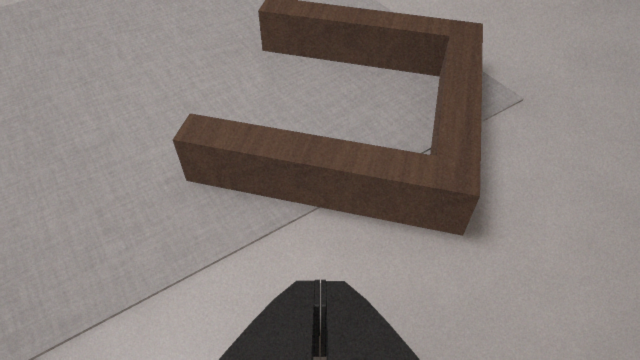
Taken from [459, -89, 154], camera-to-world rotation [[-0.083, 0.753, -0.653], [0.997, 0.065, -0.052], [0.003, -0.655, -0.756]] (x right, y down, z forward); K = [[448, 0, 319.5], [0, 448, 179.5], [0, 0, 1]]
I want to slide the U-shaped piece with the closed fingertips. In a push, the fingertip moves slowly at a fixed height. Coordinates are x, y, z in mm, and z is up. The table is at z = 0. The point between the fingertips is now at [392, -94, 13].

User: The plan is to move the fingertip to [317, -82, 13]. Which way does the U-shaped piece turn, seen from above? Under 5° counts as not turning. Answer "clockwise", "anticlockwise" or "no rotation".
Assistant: no rotation

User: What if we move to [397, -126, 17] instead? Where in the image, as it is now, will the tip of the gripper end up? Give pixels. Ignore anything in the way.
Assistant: [222, 303]

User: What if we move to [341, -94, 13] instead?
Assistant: [330, 186]
